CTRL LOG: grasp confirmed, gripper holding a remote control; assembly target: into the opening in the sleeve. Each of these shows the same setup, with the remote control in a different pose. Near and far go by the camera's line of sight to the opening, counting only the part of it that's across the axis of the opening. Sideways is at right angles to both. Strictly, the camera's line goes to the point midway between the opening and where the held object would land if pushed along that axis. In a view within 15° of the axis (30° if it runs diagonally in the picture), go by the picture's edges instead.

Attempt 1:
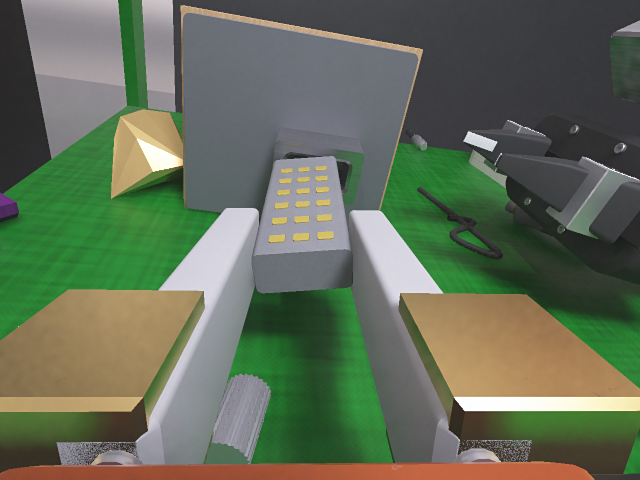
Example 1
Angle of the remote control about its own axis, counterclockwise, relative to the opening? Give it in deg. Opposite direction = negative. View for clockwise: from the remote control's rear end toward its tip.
13
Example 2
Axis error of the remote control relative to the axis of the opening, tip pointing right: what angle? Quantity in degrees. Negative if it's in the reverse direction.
0
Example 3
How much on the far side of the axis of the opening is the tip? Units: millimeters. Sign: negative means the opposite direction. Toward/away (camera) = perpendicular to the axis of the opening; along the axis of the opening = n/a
-1.9
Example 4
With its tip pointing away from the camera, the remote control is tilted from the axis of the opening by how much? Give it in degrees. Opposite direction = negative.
0
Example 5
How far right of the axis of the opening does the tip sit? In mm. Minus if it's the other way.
-5.2
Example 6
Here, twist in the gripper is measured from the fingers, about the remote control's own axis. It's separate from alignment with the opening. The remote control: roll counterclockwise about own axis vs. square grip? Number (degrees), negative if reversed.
6

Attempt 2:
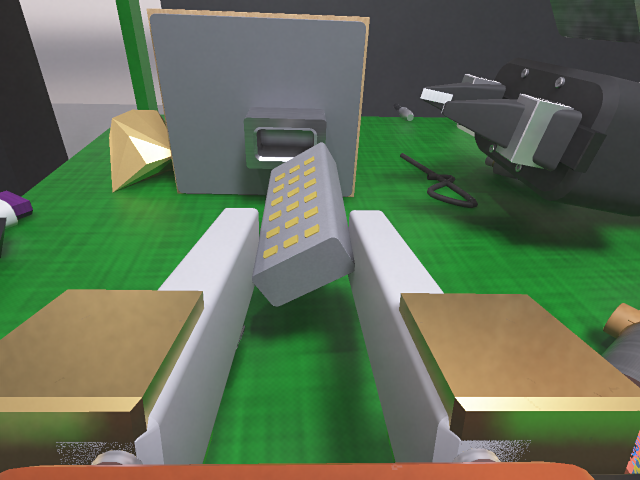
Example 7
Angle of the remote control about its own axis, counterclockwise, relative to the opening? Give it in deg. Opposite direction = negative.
32
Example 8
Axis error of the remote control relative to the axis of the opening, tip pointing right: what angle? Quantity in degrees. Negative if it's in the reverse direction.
0
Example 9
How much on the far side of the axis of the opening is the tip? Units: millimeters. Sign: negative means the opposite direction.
1.6
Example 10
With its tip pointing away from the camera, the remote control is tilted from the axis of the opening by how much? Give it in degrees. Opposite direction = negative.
-1
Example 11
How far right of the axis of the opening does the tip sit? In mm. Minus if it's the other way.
10.2
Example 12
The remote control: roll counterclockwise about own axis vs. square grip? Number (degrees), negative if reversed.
32

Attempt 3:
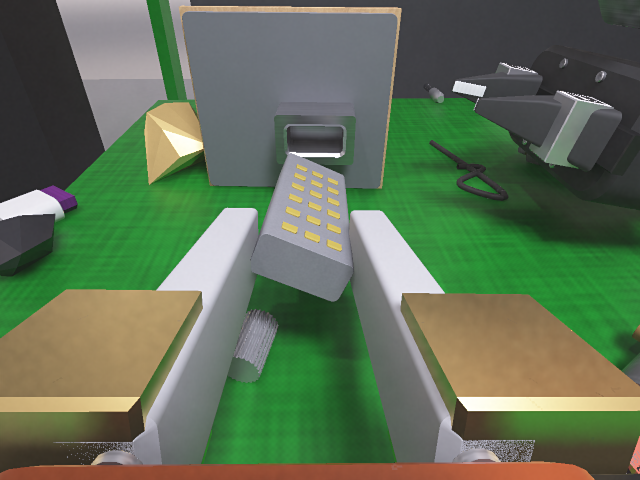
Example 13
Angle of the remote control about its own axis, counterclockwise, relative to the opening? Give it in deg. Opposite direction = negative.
-23
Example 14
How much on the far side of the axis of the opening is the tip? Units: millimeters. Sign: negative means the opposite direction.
6.1
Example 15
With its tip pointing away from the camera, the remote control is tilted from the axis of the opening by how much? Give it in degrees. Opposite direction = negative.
7
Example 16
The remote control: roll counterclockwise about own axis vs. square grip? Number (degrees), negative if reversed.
-22

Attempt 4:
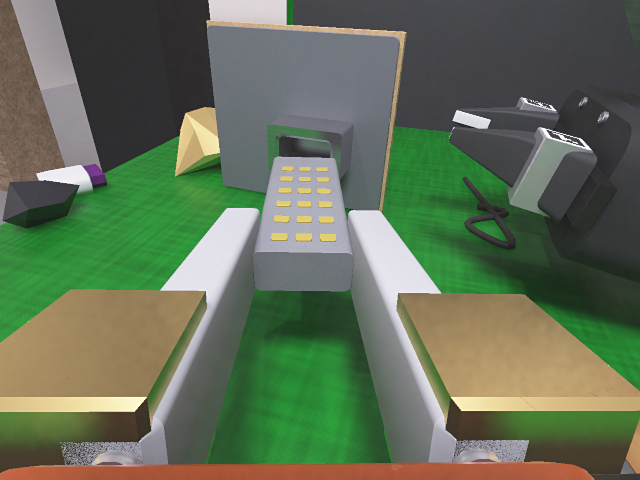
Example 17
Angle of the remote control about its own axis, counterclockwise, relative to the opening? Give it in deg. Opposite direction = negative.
0
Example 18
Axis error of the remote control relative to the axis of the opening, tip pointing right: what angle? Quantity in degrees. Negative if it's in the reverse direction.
-21
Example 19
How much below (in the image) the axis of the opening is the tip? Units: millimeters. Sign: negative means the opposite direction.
-1.8
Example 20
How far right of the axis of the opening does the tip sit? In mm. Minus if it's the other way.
12.6
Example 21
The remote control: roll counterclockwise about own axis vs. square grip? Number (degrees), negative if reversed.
0

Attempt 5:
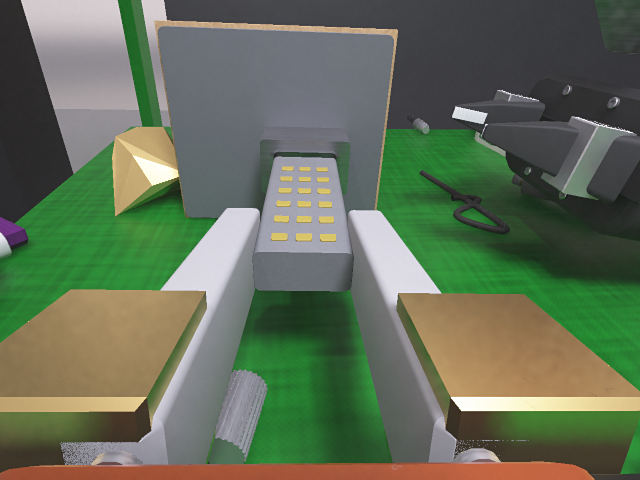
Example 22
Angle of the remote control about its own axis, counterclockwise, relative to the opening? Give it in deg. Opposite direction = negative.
0
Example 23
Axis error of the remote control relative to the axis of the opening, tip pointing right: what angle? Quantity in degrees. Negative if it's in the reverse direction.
0
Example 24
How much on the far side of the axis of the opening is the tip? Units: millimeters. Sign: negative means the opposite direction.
0.0
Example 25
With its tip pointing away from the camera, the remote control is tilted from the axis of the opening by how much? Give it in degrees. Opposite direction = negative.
0
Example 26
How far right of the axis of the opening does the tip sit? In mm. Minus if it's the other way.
0.0
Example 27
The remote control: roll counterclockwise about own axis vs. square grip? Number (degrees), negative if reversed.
0

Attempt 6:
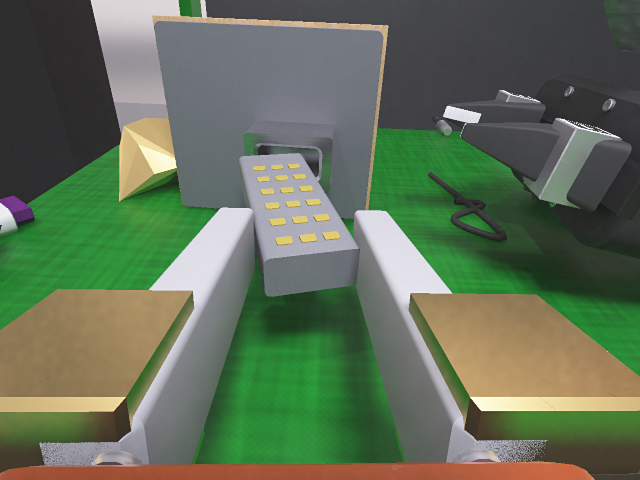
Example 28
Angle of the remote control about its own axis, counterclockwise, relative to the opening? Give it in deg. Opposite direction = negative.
0
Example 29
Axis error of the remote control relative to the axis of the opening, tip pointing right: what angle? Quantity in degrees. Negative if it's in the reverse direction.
-19
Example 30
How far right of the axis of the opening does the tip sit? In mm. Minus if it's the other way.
-5.6
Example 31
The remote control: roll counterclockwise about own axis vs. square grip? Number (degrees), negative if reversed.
0

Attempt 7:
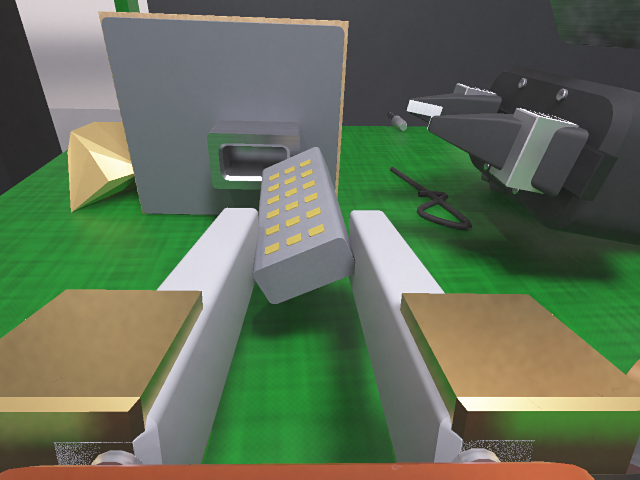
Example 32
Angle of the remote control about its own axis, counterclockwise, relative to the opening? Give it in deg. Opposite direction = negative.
25
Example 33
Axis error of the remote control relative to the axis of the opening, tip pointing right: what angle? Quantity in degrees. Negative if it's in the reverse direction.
-4
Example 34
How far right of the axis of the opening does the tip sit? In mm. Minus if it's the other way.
20.2
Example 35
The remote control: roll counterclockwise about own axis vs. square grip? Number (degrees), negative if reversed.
25

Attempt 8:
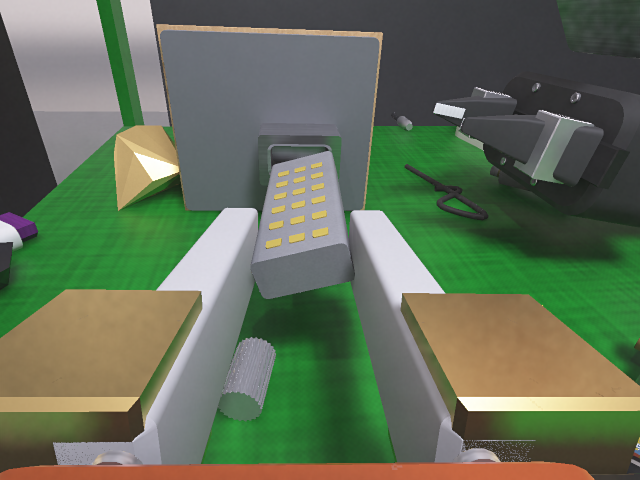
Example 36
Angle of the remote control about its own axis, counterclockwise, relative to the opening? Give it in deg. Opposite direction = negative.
16
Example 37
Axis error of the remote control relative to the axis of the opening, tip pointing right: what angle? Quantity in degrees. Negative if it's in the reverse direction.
2
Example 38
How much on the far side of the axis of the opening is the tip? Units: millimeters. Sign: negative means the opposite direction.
-2.1
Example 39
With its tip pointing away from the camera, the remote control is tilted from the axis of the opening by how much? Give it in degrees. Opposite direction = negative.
0
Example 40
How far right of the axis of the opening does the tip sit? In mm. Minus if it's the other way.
2.1
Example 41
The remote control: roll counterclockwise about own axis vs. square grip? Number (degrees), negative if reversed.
16
